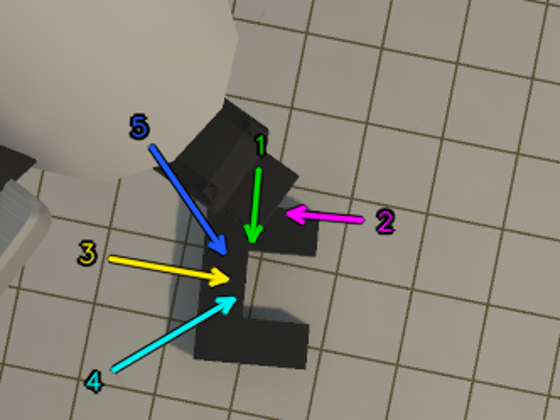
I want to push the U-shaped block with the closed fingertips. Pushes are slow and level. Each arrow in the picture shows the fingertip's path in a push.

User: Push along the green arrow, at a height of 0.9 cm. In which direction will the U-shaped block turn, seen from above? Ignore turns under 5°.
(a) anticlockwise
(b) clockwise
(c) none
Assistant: c
